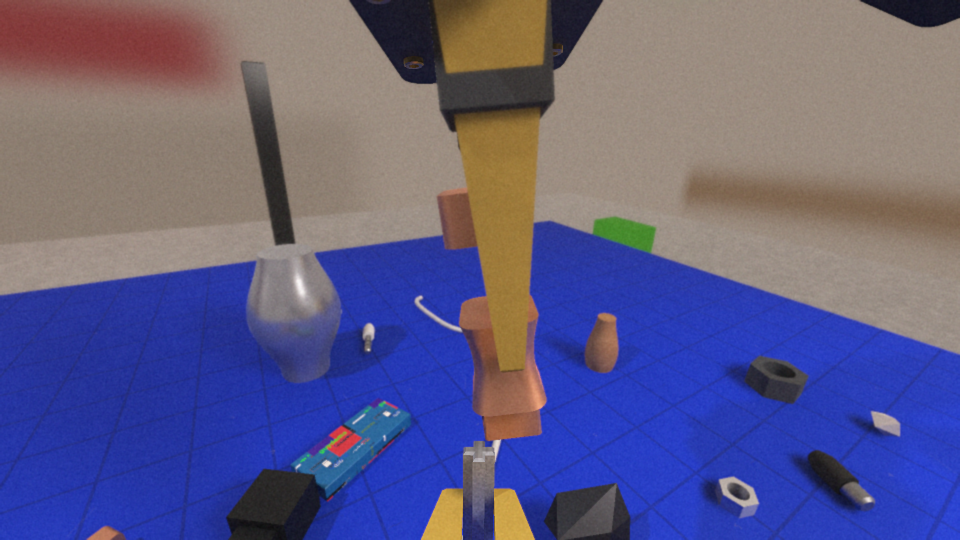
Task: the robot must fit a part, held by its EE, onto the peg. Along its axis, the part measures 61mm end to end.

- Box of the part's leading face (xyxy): [484, 401, 542, 442]
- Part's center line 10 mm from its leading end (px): [507, 387]
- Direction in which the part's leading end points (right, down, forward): [0.13, 0.95, 0.28]

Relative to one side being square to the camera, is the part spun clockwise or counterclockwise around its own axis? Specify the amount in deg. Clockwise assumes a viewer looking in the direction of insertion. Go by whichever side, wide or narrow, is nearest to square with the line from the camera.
0 deg
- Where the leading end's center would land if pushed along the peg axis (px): [510, 447]

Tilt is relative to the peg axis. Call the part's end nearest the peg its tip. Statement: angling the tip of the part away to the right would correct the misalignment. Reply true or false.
false

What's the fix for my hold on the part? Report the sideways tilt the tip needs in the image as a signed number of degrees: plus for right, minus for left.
-8°

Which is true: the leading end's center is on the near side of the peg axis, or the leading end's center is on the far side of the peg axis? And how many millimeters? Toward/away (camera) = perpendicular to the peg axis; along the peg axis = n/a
Far side, 1.2 mm

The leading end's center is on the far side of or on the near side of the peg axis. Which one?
Far side

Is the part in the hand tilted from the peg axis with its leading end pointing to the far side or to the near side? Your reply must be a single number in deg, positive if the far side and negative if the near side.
+5

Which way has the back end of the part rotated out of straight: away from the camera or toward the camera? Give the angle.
Toward the camera, 5°
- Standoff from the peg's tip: 8.1 mm
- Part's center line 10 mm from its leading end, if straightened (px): [512, 385]
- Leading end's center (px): [511, 420]
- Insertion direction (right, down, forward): [-0.01, 0.98, 0.21]

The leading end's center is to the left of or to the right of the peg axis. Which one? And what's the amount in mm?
Right, 8.5 mm

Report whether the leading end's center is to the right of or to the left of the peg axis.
Right
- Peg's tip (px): [479, 449]
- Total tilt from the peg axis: 9 deg
